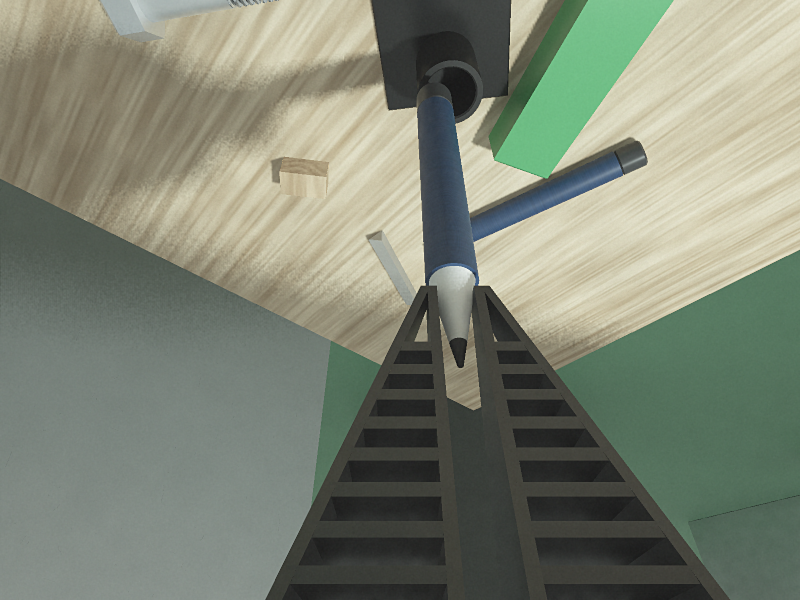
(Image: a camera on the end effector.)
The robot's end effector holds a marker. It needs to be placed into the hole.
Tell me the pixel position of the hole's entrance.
(450, 94)
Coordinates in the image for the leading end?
(433, 98)
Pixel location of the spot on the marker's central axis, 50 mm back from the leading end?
(440, 168)
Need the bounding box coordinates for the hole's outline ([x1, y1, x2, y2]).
[424, 67, 475, 118]
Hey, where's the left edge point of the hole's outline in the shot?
(425, 98)
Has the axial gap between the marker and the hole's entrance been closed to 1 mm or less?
no
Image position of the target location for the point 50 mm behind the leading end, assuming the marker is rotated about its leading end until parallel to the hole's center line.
(440, 168)
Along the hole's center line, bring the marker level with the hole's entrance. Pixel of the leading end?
(432, 90)
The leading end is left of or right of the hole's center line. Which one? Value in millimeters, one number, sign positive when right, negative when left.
-7
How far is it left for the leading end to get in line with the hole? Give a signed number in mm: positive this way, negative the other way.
-7
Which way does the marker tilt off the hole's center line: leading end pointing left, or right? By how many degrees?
0.0 degrees
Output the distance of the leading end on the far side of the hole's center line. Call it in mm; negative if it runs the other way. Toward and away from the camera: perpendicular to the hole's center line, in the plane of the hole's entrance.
-3
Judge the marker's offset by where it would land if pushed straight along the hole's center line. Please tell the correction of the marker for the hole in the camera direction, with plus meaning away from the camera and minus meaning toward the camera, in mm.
+3 mm
